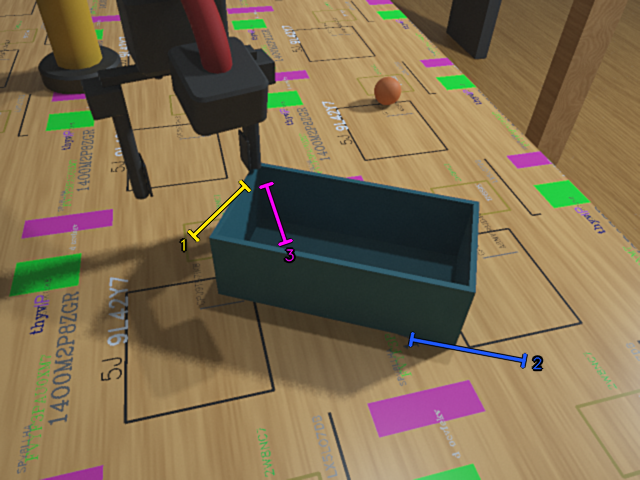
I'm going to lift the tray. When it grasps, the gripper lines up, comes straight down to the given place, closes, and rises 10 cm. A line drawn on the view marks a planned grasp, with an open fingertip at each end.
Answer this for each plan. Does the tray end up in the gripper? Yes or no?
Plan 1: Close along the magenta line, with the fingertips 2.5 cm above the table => Yes
